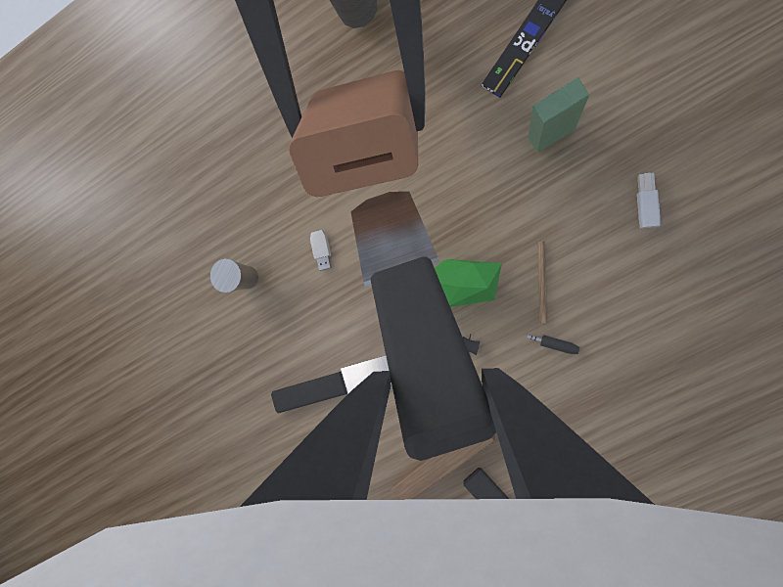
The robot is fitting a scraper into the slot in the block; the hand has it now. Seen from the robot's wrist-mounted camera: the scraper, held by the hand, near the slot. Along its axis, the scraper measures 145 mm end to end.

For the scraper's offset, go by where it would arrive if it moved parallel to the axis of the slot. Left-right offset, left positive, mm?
-9.6 mm
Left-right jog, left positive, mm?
9.6 mm
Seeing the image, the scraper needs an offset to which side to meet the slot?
The left
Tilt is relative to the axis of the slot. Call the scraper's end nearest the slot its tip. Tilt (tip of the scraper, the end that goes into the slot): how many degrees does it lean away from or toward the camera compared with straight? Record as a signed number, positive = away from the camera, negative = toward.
6.8°
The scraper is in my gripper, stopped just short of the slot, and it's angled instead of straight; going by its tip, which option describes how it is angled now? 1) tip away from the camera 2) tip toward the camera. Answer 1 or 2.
1
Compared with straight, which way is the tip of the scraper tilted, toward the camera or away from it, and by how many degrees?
Away from the camera, 6.8°
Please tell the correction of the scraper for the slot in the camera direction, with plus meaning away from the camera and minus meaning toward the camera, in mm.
-6.6 mm
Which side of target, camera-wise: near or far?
Far.
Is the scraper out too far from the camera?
Yes
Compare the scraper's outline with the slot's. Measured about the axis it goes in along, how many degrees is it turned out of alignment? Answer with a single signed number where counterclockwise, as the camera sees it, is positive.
+1.8 degrees
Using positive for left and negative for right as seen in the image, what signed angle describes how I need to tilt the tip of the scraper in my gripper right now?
-9.3°
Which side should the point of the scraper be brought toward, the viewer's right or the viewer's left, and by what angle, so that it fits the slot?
The viewer's right, 9.3°
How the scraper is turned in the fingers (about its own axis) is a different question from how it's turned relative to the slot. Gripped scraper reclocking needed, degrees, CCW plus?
-12.4°
